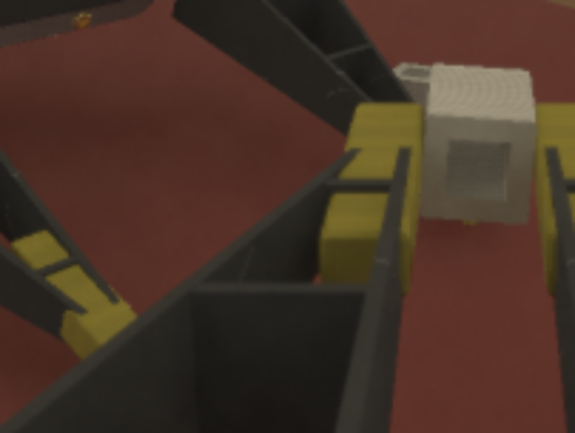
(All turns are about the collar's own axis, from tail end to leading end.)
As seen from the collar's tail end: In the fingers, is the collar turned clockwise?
yes
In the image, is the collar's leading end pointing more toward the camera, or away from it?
away
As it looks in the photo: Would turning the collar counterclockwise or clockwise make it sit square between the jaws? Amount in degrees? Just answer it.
4° counterclockwise
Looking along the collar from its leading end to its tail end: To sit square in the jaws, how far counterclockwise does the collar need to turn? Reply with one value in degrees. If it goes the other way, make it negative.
-4
